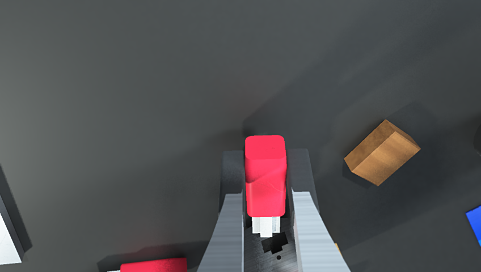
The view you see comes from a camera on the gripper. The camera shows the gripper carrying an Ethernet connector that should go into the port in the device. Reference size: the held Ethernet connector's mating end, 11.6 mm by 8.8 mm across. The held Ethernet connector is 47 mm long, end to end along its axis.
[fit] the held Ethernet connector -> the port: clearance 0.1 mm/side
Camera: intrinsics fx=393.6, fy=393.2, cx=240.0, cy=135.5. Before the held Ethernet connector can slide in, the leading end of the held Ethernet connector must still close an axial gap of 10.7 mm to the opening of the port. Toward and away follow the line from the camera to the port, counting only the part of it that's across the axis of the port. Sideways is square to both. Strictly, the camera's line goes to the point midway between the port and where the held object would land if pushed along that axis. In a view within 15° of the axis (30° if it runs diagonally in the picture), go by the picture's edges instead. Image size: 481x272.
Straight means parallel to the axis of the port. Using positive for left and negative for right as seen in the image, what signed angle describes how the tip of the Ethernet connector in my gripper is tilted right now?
19.0°
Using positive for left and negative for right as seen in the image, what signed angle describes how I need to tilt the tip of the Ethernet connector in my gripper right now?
-19.0°
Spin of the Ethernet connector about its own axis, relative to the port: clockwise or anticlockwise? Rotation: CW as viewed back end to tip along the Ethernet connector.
Clockwise
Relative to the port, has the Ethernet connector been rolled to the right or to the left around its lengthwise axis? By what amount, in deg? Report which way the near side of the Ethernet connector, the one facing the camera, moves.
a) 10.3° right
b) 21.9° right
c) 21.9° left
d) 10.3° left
d
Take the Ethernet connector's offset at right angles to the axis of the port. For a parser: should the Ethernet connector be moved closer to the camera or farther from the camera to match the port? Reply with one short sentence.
It should be moved closer to the camera.
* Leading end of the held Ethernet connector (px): [265, 226]
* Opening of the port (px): [274, 242]
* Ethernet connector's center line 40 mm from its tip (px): [265, 160]
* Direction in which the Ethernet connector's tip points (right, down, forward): [0.05, 0.77, 0.64]
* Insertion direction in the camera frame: [0.39, 0.69, 0.61]
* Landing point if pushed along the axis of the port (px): [274, 239]
